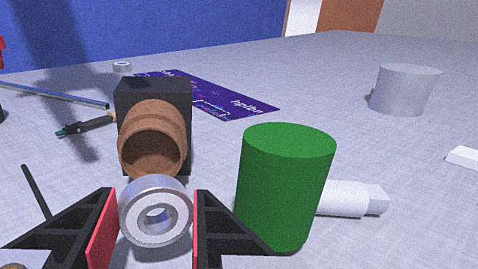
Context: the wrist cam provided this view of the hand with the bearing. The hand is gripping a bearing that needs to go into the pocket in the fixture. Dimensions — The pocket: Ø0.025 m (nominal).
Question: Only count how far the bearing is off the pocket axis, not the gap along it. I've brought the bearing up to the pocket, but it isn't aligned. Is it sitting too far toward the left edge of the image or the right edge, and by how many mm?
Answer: The right edge, 2.8 mm

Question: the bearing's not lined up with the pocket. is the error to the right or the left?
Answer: to the right

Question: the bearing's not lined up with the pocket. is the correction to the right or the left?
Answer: to the left

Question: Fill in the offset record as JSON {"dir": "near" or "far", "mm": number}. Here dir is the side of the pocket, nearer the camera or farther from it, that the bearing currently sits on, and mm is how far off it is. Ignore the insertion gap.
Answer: {"dir": "far", "mm": 1.0}

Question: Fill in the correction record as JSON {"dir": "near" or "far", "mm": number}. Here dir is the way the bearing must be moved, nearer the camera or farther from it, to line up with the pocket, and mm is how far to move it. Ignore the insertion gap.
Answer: {"dir": "near", "mm": 1.0}

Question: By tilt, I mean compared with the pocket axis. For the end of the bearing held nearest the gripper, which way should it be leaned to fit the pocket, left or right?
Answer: left

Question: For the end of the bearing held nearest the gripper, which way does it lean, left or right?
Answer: right

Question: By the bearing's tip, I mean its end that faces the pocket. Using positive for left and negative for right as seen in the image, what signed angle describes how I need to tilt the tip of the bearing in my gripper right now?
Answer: -14°
